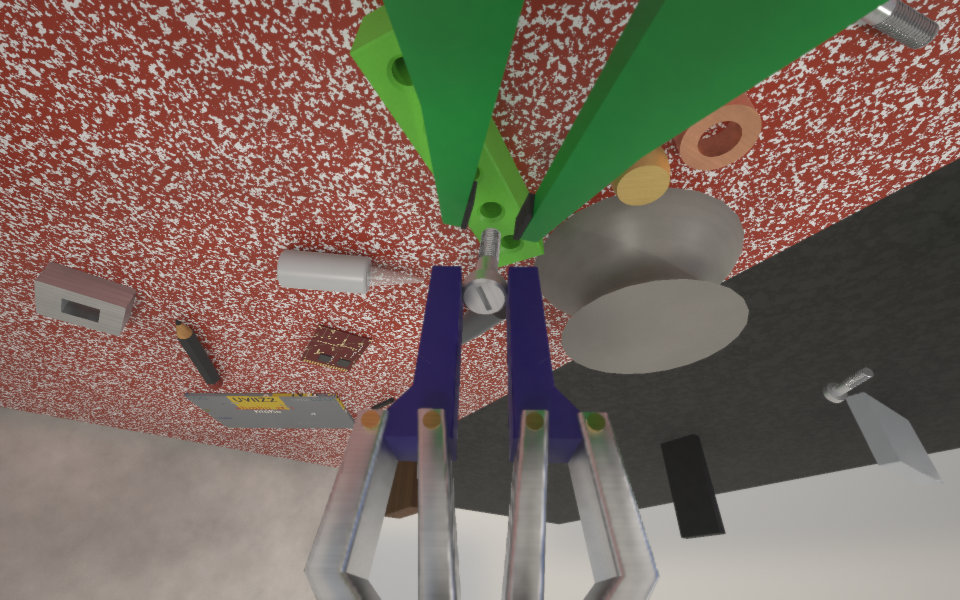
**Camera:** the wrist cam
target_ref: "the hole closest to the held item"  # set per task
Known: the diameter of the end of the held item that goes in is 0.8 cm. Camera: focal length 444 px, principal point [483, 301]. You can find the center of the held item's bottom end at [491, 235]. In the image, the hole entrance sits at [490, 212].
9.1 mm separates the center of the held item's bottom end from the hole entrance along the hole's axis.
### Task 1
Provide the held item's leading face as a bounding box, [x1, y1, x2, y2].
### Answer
[481, 227, 500, 244]
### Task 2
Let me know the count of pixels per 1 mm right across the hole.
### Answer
2.5
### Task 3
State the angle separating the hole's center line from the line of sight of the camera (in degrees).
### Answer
43.0
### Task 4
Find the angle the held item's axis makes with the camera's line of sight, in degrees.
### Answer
30.9
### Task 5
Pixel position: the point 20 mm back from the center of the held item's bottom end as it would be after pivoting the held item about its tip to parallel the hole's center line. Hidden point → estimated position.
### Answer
[491, 274]
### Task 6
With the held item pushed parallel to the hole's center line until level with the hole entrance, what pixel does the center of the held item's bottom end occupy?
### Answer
[491, 219]
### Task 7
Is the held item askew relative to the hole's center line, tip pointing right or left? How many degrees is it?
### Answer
3.4 deg right
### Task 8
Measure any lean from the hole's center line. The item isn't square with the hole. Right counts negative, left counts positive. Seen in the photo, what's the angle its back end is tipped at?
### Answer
3.4°
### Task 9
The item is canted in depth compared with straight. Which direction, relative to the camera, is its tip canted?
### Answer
Away from the camera
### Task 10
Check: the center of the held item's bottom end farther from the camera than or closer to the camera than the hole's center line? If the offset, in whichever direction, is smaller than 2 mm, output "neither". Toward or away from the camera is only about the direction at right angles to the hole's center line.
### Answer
farther
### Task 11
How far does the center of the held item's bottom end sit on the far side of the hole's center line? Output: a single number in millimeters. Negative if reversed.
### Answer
4.0
